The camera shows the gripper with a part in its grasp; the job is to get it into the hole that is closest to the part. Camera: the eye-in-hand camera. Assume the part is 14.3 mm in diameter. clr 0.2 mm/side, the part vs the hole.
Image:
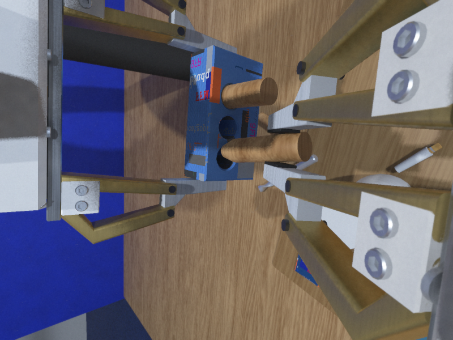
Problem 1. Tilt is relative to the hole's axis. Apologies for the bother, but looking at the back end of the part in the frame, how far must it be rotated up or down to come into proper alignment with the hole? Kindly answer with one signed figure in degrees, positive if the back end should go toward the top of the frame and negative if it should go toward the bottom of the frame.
-7°
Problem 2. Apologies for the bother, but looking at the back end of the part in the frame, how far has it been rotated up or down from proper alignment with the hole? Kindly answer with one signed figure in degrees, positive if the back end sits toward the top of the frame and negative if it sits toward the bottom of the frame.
+7°
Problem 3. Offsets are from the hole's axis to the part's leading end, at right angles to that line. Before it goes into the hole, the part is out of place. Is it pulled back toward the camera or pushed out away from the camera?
Pulled back
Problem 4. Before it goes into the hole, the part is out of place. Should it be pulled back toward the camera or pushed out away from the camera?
Pushed out
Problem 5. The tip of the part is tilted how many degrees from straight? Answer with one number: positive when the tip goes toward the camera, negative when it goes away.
+5°
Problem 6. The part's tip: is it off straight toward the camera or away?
Toward, by 5°.
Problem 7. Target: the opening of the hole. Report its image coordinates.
[226, 158]
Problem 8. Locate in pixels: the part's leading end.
[225, 151]
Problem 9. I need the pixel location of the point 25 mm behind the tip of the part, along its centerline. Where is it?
[257, 149]
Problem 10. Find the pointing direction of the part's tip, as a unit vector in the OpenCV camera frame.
[-0.71, -0.01, 0.71]
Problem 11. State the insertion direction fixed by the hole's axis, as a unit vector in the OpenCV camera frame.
[-0.63, -0.12, 0.77]
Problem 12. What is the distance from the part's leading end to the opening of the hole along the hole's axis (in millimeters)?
2
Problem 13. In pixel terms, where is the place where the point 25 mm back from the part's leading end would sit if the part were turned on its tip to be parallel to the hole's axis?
[254, 154]
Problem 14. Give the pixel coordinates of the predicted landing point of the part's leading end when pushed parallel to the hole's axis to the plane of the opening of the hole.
[223, 151]
